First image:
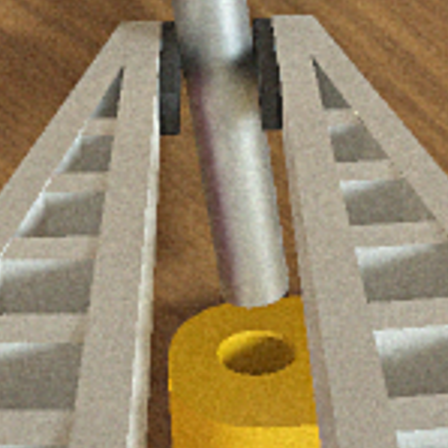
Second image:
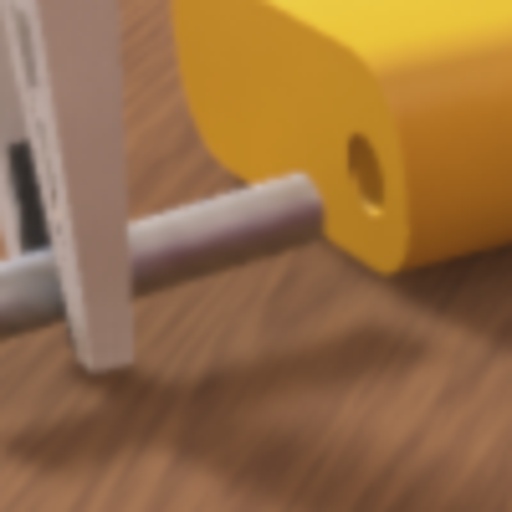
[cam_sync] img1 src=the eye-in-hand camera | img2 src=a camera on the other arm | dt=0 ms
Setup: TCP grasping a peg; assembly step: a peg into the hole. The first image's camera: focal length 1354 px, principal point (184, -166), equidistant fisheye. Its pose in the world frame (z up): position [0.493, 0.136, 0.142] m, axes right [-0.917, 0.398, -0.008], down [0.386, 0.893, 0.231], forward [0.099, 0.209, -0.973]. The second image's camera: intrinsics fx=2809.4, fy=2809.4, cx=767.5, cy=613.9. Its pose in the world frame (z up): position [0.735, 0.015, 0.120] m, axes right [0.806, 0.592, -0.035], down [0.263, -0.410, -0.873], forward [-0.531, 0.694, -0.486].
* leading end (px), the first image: (255, 288)
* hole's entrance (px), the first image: (257, 352)
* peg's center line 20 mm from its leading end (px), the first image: (230, 133)
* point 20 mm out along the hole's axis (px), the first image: (252, 201)
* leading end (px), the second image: (307, 208)
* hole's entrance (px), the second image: (365, 173)
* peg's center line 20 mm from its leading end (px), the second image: (143, 258)
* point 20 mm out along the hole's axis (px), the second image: (196, 214)
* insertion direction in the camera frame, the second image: [0.84, -0.29, 0.46]
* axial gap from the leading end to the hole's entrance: 7 mm
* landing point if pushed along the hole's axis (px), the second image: (368, 193)
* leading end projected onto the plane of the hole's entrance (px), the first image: (256, 341)

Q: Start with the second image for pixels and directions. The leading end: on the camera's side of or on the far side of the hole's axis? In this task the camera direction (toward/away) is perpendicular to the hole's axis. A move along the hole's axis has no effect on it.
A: far side

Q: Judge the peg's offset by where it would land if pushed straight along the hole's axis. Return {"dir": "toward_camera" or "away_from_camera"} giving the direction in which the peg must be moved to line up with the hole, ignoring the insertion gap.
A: {"dir": "toward_camera"}

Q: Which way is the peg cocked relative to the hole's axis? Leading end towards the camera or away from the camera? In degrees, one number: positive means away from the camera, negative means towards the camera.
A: 6

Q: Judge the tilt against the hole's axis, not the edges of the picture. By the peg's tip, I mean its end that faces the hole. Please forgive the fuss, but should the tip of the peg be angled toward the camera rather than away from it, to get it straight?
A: Yes

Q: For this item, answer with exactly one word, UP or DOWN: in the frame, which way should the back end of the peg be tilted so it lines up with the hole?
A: UP

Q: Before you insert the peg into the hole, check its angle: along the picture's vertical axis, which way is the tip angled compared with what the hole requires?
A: Up

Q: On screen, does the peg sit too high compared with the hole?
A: No

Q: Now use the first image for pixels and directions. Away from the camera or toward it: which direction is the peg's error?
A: Away from the camera.

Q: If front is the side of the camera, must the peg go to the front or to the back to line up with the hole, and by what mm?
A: To the front, 2 mm.
